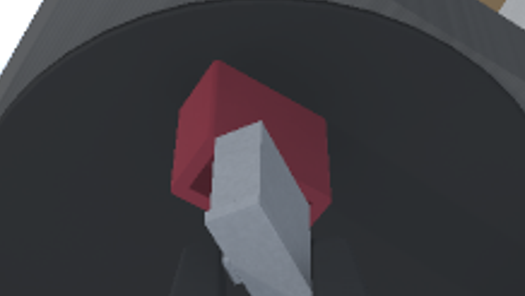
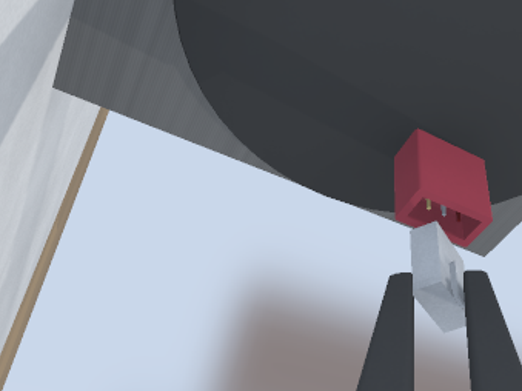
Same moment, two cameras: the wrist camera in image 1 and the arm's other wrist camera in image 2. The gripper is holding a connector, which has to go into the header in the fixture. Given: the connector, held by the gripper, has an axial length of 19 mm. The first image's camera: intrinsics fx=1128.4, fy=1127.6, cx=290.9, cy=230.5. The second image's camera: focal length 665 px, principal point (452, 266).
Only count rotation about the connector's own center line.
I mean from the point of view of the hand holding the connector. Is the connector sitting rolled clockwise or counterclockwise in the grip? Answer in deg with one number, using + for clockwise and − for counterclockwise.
-24

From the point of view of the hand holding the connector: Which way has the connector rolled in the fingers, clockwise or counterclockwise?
counterclockwise

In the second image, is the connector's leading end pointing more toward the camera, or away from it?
away

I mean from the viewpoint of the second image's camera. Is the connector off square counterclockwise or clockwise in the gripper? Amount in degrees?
counterclockwise, 24°

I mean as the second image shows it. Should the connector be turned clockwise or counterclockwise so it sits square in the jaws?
clockwise
